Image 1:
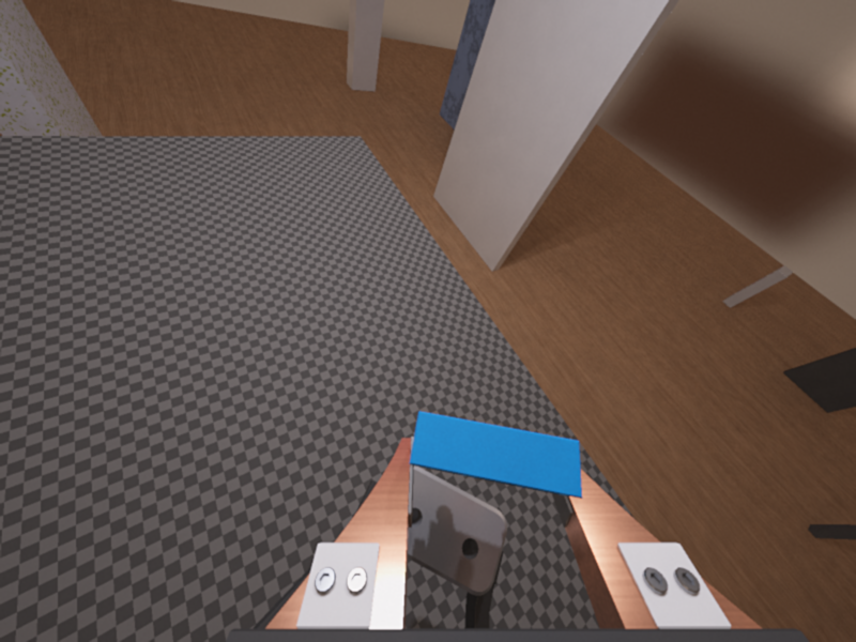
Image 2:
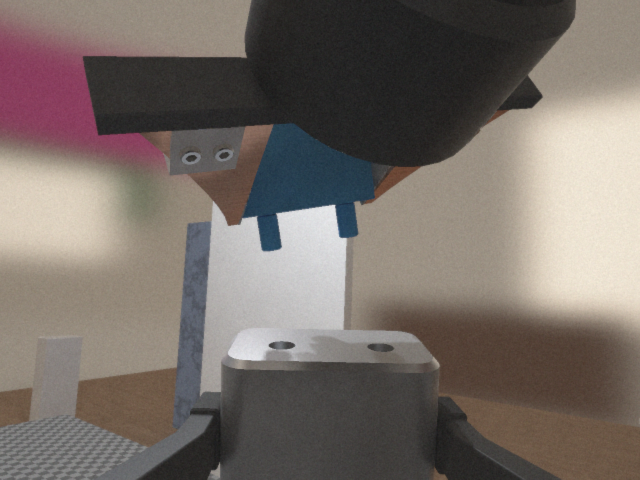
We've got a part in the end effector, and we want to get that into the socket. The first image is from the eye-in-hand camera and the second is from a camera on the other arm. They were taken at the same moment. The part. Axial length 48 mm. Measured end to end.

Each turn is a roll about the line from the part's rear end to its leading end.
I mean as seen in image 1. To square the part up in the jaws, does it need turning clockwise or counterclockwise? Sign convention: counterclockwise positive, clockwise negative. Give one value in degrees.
10
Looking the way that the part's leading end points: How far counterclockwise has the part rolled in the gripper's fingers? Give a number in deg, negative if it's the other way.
-10
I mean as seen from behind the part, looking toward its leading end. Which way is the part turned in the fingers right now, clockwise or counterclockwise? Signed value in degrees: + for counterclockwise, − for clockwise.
-10
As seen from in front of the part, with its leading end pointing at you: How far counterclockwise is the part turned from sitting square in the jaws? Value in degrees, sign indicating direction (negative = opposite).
10
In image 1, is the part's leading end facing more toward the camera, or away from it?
Away
